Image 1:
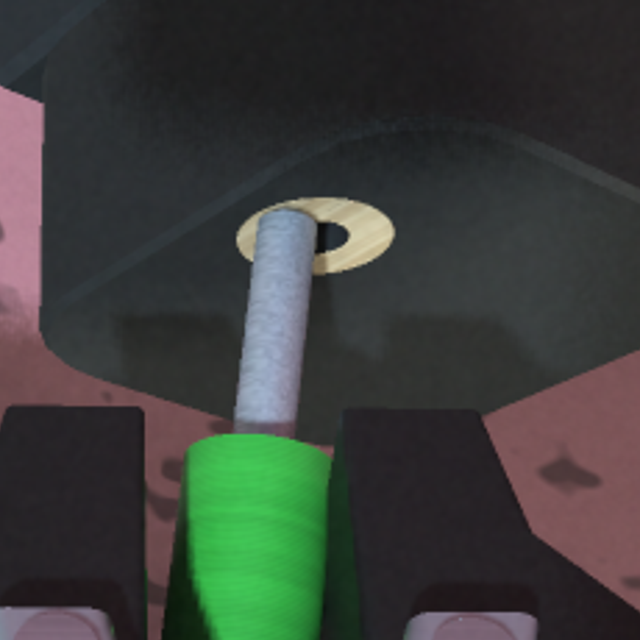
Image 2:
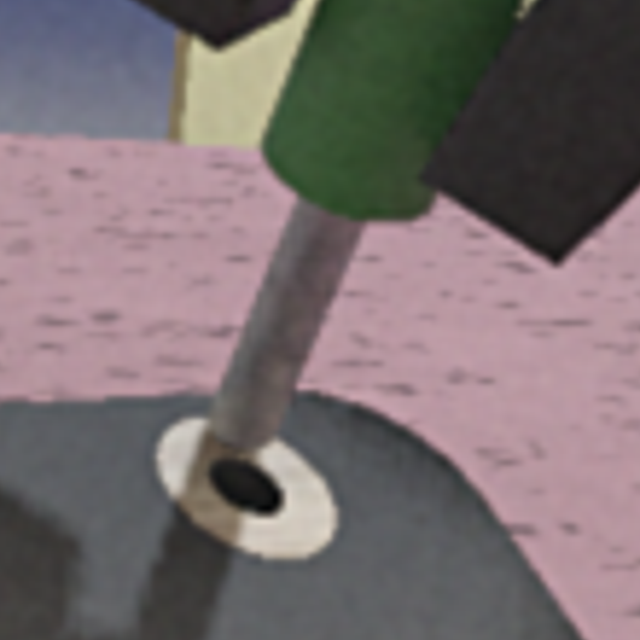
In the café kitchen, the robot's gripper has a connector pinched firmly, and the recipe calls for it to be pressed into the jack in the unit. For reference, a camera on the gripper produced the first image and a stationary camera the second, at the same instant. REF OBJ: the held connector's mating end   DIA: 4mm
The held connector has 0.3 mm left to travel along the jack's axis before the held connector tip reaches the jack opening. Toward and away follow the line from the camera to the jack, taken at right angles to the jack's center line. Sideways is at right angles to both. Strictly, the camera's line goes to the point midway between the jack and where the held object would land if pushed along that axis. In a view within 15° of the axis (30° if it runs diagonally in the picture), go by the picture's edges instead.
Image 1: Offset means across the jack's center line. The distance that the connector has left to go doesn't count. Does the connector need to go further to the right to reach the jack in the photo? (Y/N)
Y
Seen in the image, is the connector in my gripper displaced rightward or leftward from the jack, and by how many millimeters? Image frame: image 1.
Leftward, 1.7 mm
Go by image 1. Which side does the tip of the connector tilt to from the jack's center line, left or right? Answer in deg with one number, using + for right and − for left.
+7
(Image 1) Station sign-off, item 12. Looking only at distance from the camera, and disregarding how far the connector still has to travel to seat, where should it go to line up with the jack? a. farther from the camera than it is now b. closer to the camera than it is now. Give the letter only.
a
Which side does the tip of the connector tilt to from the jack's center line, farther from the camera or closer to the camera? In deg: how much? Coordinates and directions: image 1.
Farther, 1 deg
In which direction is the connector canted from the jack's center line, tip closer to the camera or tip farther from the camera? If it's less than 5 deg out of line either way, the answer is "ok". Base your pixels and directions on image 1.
ok
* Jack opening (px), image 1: (314, 237)
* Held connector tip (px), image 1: (288, 218)
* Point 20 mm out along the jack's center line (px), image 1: (323, 509)
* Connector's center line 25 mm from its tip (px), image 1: (248, 567)
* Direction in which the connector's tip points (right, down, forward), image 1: [0.14, -0.94, 0.31]
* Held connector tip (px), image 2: (236, 435)
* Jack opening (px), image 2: (246, 487)
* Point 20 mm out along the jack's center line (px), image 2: (416, 212)
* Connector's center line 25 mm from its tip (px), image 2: (396, 55)
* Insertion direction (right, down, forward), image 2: [-0.33, 0.63, 0.70]
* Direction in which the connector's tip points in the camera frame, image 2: [-0.23, 0.70, 0.68]
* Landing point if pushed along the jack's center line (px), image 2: (234, 439)
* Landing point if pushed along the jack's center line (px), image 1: (288, 213)
